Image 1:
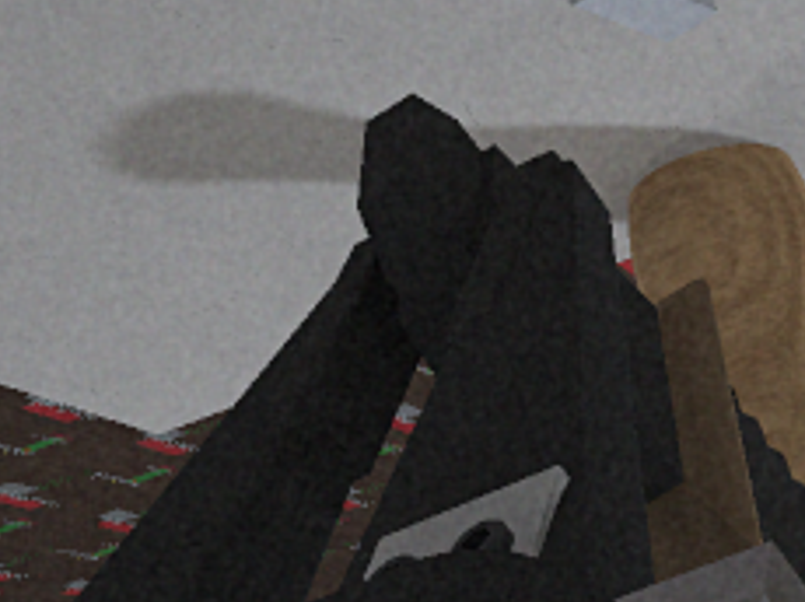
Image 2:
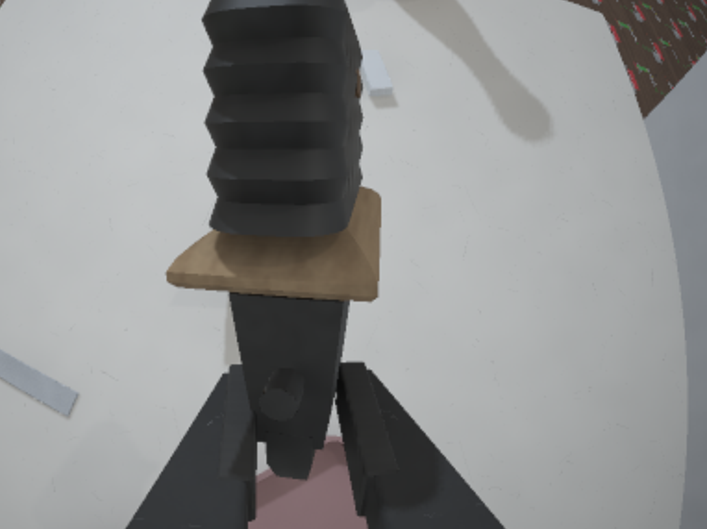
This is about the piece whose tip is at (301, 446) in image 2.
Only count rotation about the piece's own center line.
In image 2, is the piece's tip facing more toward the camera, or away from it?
Away
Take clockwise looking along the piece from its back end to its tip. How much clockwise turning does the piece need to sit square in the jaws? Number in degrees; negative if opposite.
-14
